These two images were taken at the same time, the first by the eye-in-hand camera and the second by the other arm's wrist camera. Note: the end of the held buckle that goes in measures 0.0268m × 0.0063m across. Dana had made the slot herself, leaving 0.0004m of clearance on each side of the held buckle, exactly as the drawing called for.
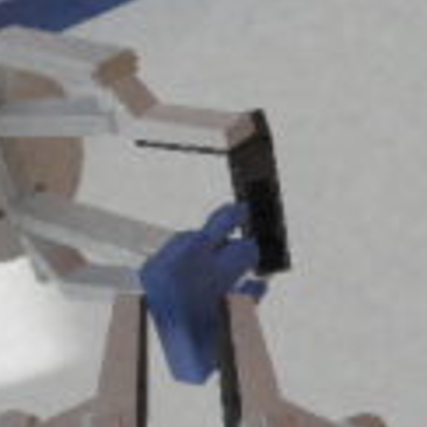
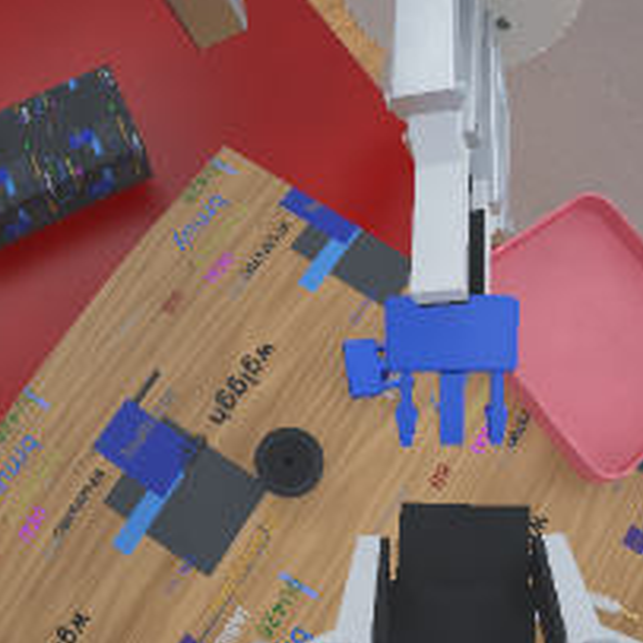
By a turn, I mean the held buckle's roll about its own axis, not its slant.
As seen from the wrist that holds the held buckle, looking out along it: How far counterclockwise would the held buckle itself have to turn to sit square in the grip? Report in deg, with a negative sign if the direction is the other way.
-20.6
